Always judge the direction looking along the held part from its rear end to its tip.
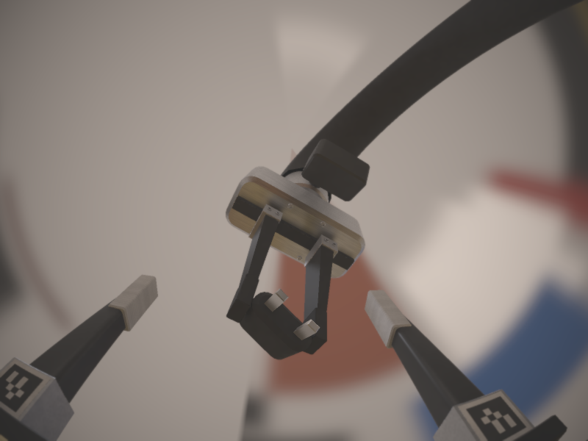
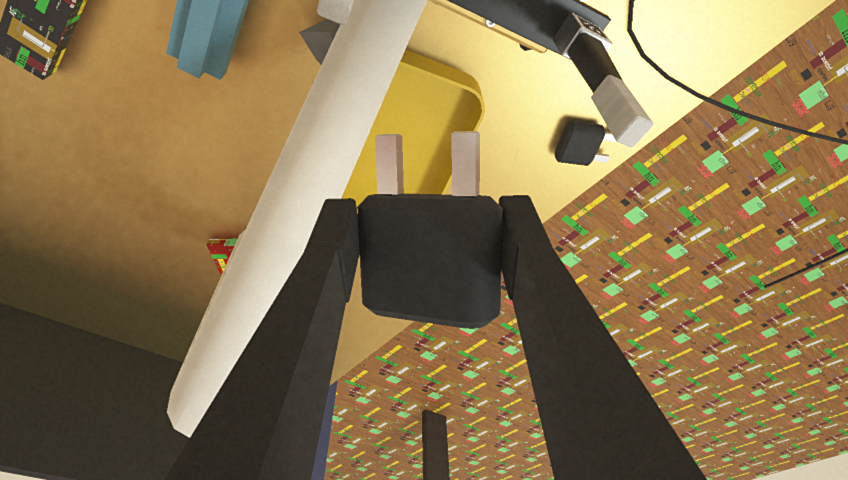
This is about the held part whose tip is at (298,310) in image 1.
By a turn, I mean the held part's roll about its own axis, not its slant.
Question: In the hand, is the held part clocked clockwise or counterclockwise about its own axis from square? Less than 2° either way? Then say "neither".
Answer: counterclockwise
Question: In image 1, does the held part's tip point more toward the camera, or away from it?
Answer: toward
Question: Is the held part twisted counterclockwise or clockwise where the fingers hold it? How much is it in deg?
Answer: counterclockwise, 22.4°
